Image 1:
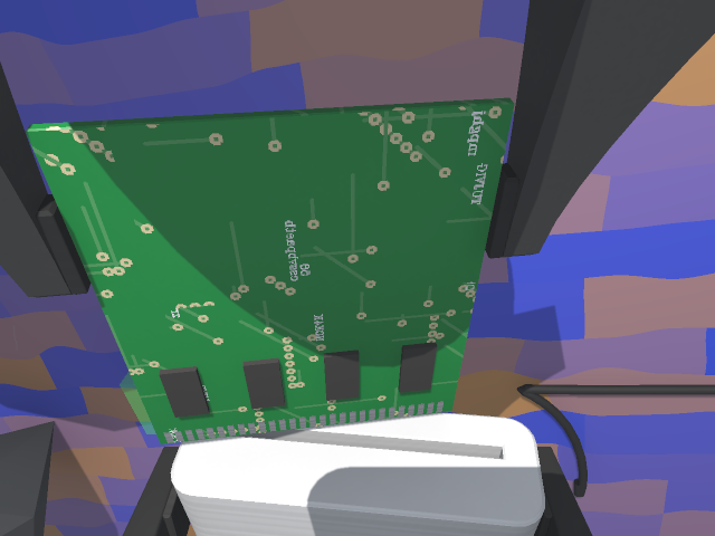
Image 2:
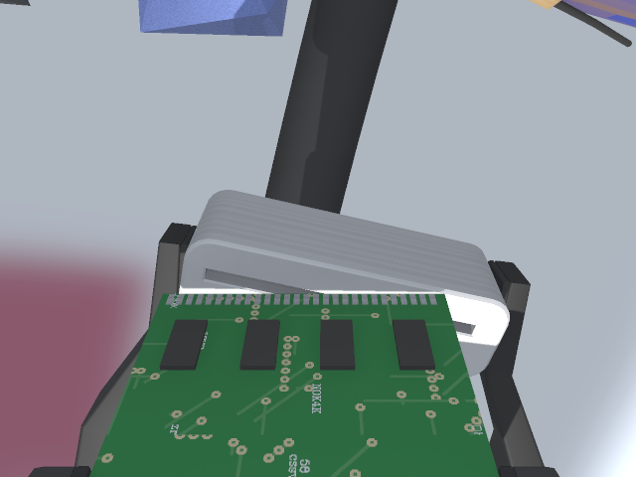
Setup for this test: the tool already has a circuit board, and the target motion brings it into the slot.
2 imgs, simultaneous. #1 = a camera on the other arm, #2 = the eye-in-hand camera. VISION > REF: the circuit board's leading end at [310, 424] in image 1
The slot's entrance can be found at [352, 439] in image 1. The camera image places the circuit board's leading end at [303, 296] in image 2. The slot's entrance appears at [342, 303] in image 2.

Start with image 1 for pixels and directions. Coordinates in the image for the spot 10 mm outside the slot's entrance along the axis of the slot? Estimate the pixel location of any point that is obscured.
[351, 409]
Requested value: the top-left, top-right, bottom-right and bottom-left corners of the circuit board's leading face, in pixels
[166, 437], [445, 405], [447, 412], [165, 444]
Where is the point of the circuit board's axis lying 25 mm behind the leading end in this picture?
[302, 343]
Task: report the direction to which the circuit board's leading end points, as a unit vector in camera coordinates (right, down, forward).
[0.00, 0.75, 0.66]
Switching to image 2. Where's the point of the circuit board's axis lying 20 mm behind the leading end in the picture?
[300, 362]
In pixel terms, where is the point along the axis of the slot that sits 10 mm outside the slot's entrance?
[343, 333]
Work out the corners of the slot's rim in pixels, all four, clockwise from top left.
[205, 269], [476, 326], [472, 335], [203, 279]
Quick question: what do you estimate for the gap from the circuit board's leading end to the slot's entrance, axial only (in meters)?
0.0020
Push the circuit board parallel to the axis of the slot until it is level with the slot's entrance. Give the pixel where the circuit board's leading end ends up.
[304, 290]
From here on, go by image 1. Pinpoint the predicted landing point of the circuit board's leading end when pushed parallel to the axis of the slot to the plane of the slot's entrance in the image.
[310, 430]
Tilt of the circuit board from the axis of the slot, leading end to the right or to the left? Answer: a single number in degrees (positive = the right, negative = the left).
-1
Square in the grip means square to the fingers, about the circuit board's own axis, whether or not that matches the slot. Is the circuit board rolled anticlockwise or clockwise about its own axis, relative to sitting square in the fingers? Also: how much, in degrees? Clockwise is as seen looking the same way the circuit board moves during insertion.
0 degrees
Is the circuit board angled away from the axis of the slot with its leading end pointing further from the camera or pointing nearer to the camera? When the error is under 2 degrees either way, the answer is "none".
none
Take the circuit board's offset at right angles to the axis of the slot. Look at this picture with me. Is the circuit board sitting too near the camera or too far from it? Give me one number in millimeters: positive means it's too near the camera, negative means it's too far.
-3.1 mm
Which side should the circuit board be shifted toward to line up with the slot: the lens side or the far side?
the lens side
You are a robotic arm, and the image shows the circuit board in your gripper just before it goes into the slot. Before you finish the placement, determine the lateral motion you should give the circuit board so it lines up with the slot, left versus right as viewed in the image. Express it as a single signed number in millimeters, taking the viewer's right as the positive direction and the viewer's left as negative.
+8.3 mm
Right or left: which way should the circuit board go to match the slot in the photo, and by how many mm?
Right, 8.3 mm
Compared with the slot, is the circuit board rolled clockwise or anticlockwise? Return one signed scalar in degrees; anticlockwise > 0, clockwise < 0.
14
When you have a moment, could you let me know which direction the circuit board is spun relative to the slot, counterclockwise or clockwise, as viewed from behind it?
Counterclockwise
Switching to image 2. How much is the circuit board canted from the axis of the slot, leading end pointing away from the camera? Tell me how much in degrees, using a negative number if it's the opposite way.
-1
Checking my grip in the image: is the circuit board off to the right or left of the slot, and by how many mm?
Left, 8.3 mm
